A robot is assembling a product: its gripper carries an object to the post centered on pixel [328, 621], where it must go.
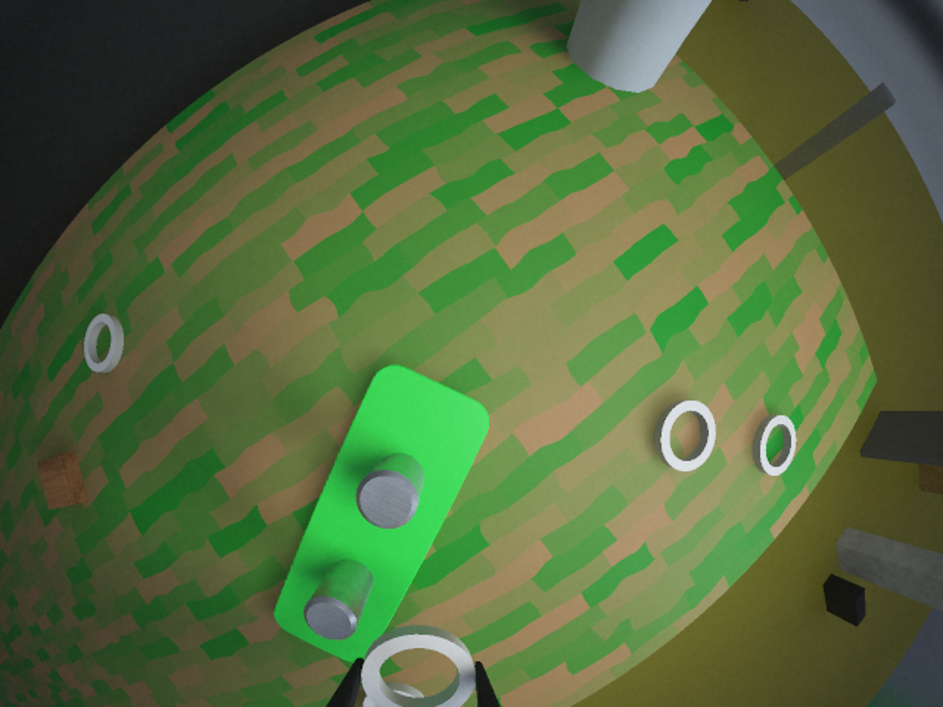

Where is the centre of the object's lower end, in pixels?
(418,669)
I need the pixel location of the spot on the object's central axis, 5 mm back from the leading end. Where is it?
(418,675)
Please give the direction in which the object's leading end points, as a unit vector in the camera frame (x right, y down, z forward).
[-0.09, 0.24, 0.97]
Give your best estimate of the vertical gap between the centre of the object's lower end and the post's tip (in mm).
22.3
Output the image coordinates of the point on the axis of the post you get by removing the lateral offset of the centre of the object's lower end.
(312,651)
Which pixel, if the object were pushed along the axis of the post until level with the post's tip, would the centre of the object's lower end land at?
(421,636)
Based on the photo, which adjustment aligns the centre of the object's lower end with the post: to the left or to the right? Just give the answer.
left
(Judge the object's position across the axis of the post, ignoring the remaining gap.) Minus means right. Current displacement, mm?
-38.4 mm
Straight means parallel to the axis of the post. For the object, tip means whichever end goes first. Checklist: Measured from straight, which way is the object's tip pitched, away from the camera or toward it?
The tip is pitched 10.3° away from the camera.
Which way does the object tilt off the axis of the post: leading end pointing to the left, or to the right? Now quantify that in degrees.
2.7° left
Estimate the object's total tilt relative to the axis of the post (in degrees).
10.7
